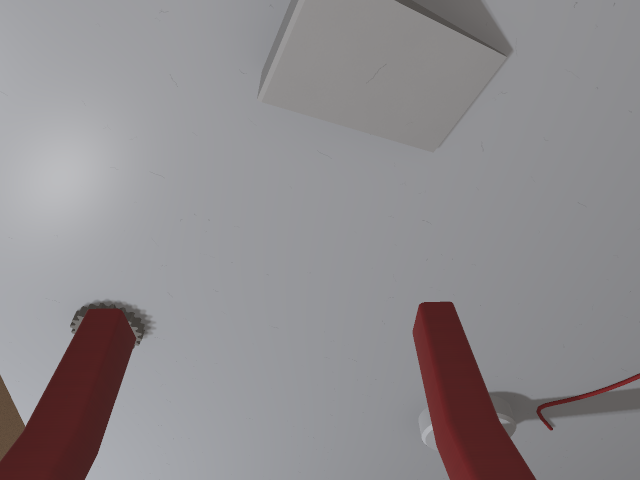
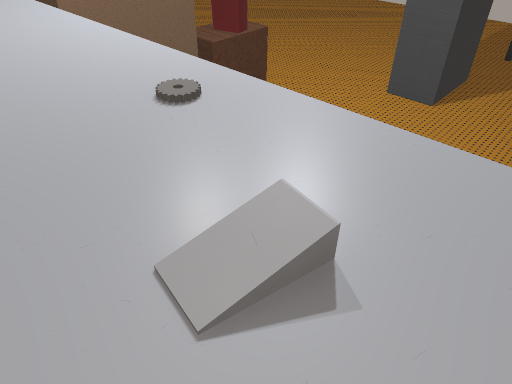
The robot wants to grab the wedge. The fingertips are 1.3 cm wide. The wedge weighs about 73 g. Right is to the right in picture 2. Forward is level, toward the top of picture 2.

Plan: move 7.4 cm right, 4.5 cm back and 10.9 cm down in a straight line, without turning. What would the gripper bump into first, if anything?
Nothing
